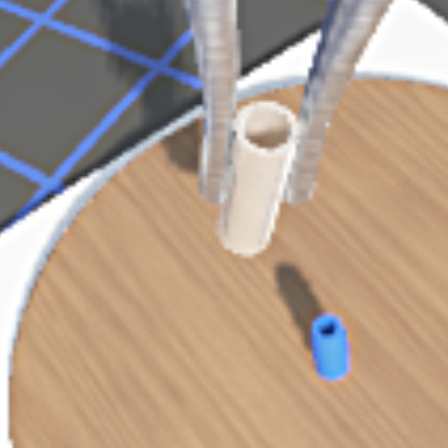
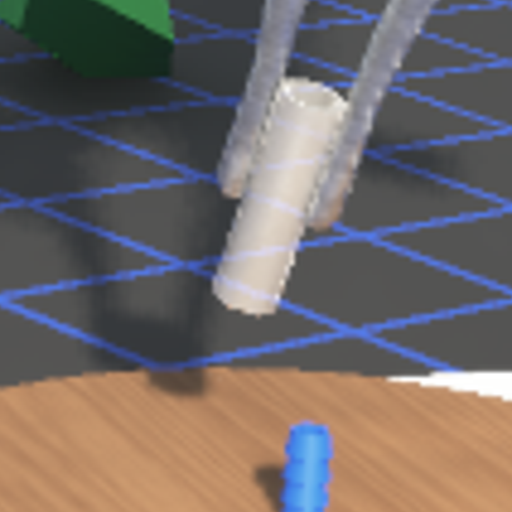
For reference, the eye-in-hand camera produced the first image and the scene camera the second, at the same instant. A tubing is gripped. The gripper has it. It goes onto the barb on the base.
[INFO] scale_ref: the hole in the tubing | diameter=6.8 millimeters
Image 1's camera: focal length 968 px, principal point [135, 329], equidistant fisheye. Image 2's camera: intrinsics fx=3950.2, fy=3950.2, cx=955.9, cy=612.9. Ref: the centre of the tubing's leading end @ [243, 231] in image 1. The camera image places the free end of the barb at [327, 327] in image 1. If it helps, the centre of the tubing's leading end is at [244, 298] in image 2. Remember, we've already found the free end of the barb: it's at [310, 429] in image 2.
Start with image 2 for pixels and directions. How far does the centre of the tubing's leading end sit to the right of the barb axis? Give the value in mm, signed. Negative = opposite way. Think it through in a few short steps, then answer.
Bottom at [244, 298], barb at [310, 429]
Gap along the axis ≈ 13.1 mm
Pushed straight on, it lands at [237, 391]
Its miss has a component of 76.2 px left
Scale that way ≈ 7.56 px/mm
Offset = 76.2 / 7.56 = 10.1 mm
Answer: -10.1
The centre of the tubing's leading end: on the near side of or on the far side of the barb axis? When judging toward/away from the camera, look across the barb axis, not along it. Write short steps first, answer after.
Image 2: bottom at [244, 298], barb at [310, 429]
Image 1: bottom at [243, 231], barb at [327, 327]
Let g be the gap along the axis, d the offset away from image 2's camera, and s the offset to the right in image 2
s ≈ -10.1 mm
In image 2 it looks 16.8 mm out along the axis: 0.95 g + 0.32 d = 16.8
In image 1 it looks 17.5 mm out along the axis: 0.48 g + 0.87 d + 0.08 s = 17.5
Solving: g = 13.0 mm, d = 13.9 mm
Answer: Far side
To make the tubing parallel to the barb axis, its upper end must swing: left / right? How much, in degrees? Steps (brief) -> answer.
Bottom at [244, 298]
30 mm back along its center line: [309, 104]
If it were straight, that would be at [260, 81]
The difference has a component of 50.8 px right
At about 7.72 px/mm, that's 50.8 / 7.72 = 6.6 mm
Its upper end leans asin(6.6 / 30) = 13° that way, so its bottom points left
Answer: Left, 13 degrees
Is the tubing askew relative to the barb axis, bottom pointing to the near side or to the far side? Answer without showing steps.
Far side
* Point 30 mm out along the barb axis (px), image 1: [312, 226]
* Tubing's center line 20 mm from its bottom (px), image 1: [257, 170]
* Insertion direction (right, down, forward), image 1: [0.24, 0.47, 0.85]
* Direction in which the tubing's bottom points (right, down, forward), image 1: [0.00, 0.36, 0.93]
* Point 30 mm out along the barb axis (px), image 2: [328, 212]
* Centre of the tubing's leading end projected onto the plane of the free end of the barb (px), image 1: [254, 273]
